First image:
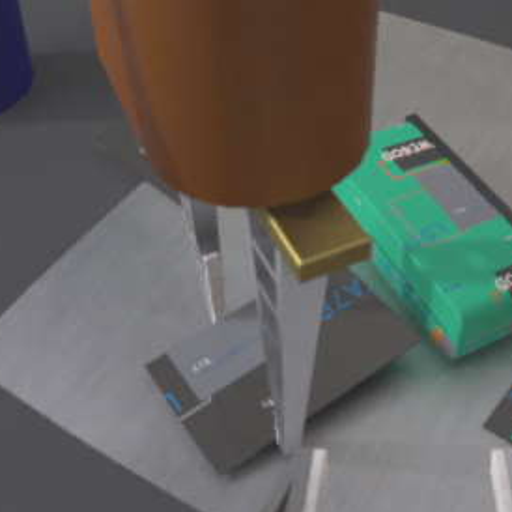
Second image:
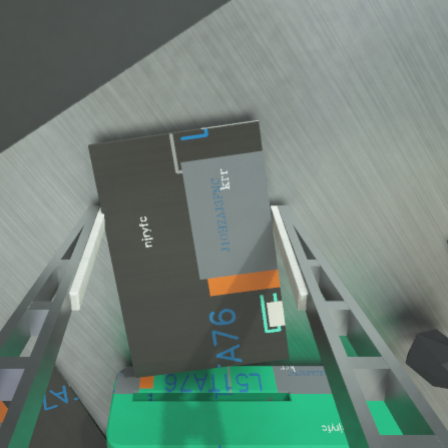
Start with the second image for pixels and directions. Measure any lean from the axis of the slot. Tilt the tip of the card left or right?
Left
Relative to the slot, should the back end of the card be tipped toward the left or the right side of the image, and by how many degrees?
Toward the right side, 9 degrees
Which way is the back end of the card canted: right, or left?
It's canted left.
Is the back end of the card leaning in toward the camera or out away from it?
away
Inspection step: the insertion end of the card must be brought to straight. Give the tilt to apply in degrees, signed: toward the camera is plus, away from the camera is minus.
-6°
